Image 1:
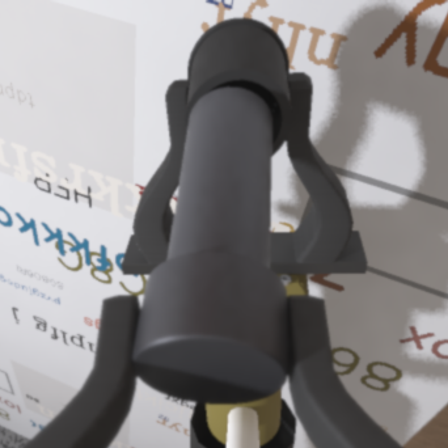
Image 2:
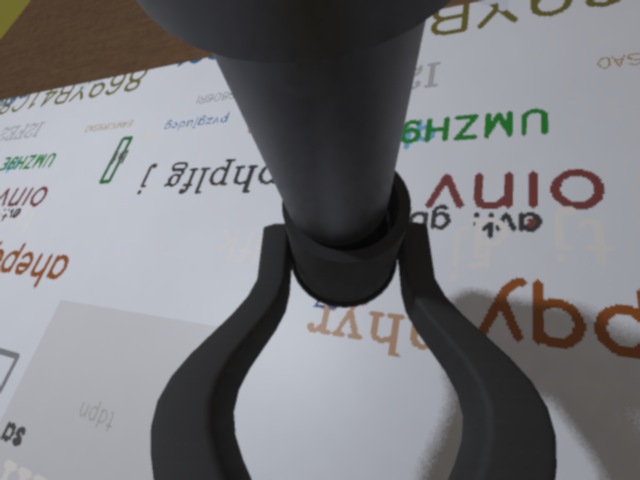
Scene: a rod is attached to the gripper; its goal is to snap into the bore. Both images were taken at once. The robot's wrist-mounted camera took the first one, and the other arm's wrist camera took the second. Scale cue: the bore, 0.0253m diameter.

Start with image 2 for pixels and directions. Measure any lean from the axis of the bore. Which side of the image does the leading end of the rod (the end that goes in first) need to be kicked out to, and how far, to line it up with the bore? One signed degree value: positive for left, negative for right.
3°
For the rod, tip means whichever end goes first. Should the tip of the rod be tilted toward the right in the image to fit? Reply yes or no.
no
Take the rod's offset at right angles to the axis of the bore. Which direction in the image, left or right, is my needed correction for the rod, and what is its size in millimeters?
Right, 2 mm
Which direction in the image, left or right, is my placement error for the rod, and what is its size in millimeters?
Left, 2 mm
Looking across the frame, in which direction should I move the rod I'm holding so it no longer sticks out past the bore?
To the right.
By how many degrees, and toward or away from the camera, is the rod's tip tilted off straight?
8 degrees, away from the camera.
